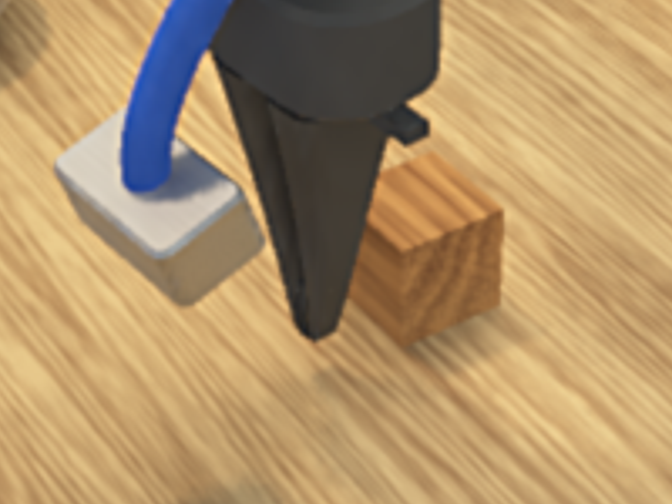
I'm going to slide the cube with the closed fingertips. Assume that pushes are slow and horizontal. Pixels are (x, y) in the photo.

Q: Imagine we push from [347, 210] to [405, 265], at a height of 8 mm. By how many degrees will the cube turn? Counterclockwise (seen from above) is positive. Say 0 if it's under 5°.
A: 0
